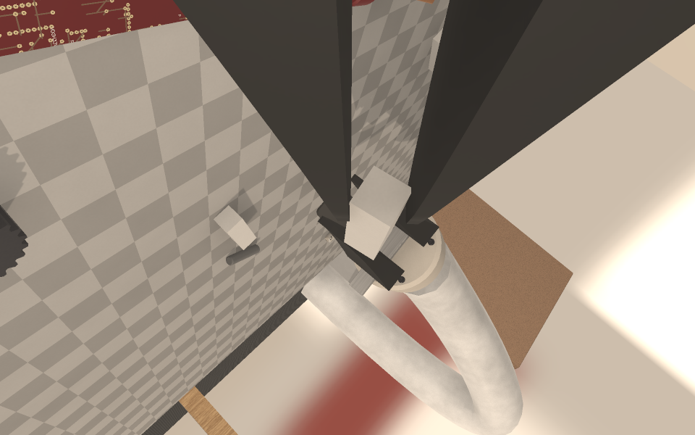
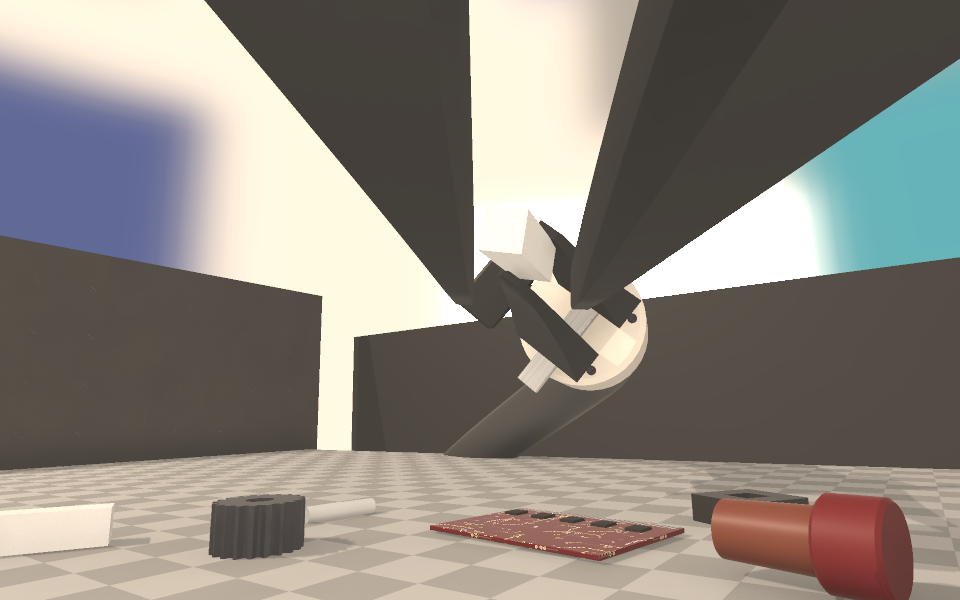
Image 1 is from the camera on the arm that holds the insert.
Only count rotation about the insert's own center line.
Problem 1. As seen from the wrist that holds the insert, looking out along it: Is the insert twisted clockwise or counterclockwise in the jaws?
clockwise
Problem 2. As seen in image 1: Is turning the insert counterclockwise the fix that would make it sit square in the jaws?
yes
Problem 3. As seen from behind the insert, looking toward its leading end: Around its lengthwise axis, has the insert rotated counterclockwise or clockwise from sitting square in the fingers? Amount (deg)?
clockwise, 30 deg
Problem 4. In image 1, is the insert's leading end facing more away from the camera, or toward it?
away
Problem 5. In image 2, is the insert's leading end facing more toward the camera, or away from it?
toward
